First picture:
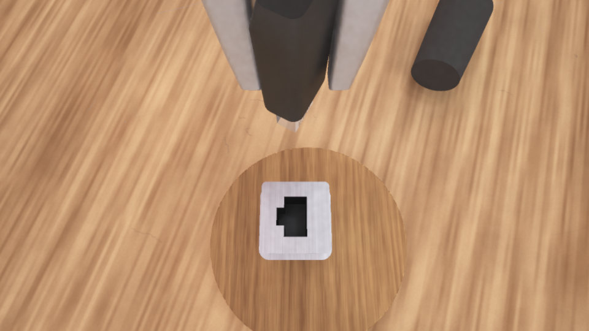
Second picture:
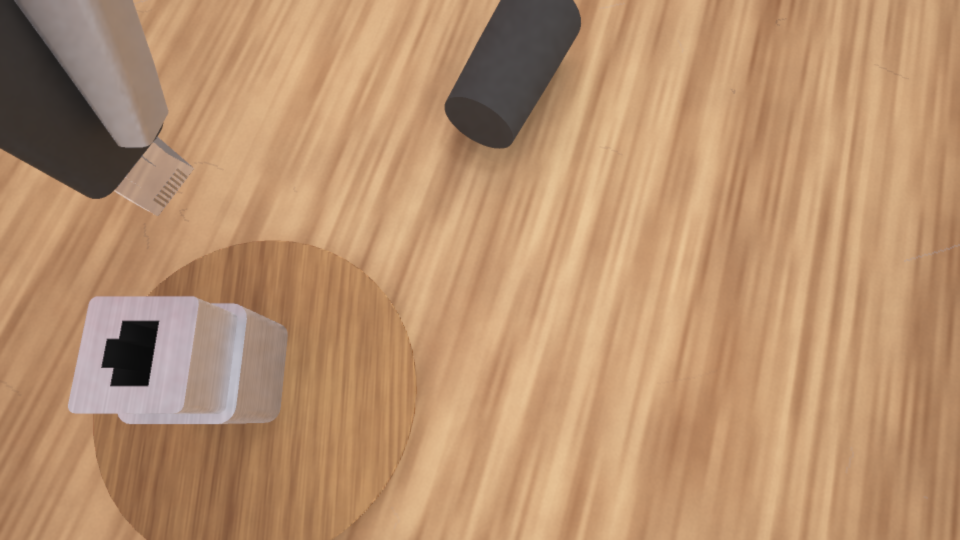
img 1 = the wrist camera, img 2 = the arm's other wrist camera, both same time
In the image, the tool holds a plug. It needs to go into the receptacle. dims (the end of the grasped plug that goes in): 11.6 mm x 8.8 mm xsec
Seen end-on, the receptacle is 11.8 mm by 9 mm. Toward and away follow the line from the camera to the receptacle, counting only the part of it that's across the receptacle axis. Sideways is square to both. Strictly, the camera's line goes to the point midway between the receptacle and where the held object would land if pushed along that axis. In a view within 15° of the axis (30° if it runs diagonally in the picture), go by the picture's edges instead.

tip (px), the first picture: (295, 113)
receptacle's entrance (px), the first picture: (295, 216)
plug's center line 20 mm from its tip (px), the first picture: (295, 81)
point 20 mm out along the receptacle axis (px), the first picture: (295, 206)
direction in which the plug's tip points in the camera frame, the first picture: [0.00, 0.27, 0.96]
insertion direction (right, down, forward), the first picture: [0.00, 0.27, 0.96]
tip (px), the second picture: (163, 185)
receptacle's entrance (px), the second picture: (135, 353)
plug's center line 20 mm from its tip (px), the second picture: (91, 132)
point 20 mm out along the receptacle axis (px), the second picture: (47, 336)
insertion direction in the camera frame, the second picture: [0.00, 0.27, 0.96]
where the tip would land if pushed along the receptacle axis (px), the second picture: (164, 185)
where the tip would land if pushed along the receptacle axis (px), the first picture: (295, 113)

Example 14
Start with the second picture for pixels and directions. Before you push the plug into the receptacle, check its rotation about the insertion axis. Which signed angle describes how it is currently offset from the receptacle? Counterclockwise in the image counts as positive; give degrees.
-28°

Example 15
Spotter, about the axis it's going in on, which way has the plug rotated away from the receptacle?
Clockwise

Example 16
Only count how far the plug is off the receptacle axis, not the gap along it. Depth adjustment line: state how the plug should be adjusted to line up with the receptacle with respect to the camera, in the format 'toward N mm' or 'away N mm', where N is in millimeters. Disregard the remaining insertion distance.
toward 13.3 mm

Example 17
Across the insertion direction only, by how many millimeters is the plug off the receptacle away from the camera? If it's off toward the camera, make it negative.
+13.3 mm
